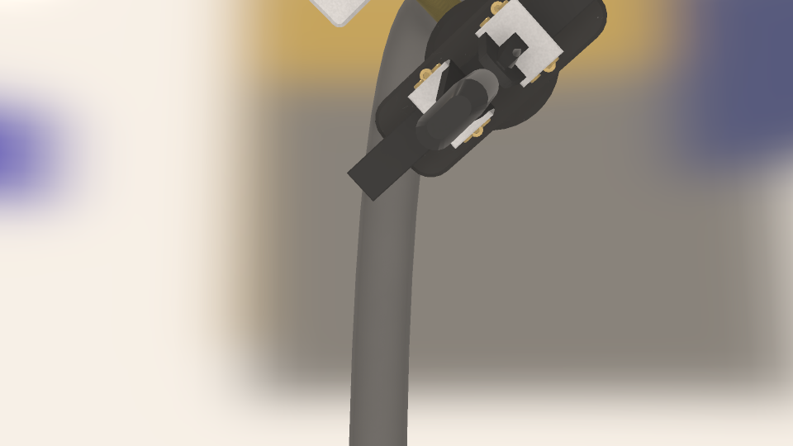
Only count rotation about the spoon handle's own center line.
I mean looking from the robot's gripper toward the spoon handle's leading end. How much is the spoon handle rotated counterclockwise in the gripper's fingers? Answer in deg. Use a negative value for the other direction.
-2
